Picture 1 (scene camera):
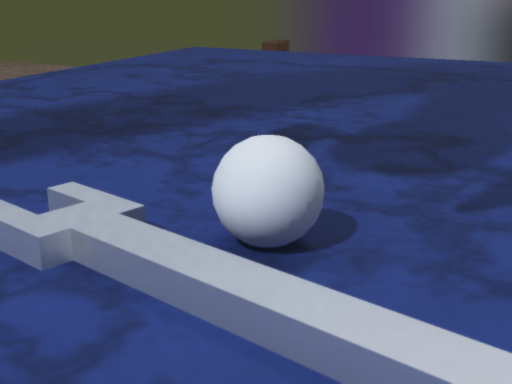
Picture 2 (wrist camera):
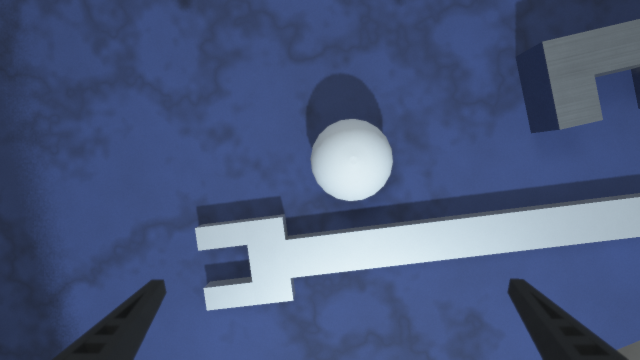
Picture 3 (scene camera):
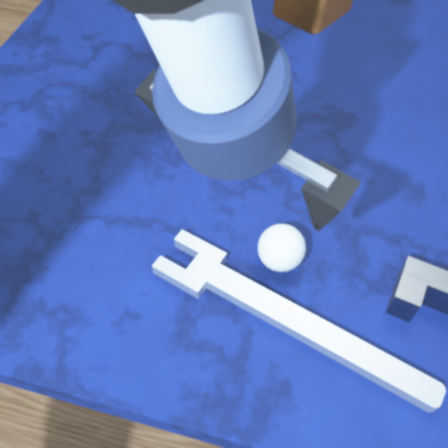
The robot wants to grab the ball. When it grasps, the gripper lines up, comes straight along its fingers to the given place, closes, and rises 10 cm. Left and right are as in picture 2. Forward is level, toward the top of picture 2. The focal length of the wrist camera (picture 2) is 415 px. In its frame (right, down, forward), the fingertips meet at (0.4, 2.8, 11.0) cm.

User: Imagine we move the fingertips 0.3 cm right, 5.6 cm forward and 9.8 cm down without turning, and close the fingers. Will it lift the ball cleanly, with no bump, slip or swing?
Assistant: No.

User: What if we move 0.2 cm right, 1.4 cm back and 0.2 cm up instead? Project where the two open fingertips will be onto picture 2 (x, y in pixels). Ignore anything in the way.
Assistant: (169, 341) and (518, 342)

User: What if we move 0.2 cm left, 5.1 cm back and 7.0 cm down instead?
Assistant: (227, 351) and (434, 352)
